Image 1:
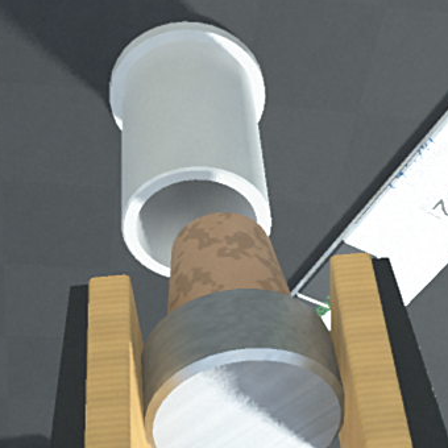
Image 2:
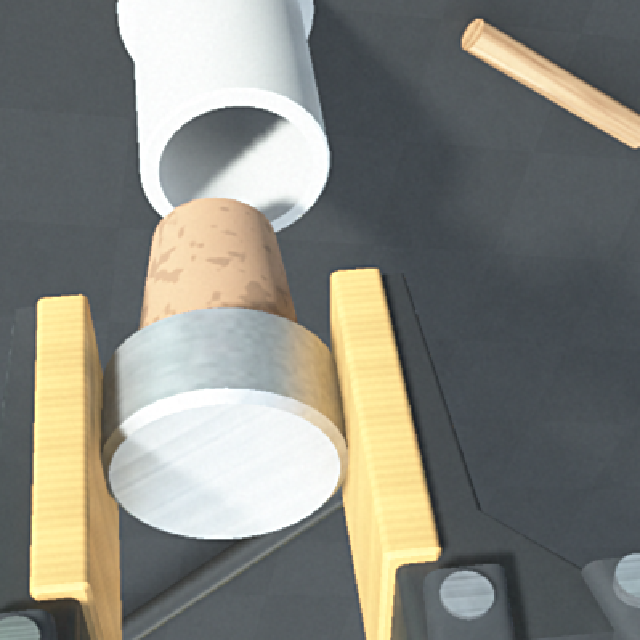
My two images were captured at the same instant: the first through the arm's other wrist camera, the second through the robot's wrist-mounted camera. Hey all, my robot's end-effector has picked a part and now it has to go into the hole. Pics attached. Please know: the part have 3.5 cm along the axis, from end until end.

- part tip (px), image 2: [214, 244]
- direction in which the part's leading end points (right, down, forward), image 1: [-0.13, -0.74, 0.66]
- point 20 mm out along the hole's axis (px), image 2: [249, 281]
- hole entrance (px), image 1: [196, 228]
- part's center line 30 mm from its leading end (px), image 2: [223, 440]
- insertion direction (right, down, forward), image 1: [-0.09, -0.77, 0.63]
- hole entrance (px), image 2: [236, 170]
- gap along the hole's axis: 10 mm

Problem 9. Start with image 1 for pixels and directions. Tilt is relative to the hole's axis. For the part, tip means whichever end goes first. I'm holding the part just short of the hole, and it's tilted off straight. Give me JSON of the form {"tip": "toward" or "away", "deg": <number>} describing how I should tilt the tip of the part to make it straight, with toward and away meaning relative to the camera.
{"tip": "toward", "deg": 2}
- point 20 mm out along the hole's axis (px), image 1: [203, 319]
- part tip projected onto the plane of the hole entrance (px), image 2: [209, 193]
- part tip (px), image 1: [221, 252]

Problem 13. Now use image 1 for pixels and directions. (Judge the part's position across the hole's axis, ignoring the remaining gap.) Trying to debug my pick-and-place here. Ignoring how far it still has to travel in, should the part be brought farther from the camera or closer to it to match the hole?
Farther

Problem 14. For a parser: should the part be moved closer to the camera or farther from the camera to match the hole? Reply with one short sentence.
It should be moved farther from the camera.

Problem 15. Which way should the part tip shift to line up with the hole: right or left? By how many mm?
left, 3 mm
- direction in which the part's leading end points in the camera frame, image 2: [-0.06, -0.80, 0.60]

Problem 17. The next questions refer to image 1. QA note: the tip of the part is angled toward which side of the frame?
Left

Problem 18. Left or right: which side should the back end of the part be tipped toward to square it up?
Left
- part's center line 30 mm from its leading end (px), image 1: [243, 399]
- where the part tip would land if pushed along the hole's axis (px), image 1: [217, 210]
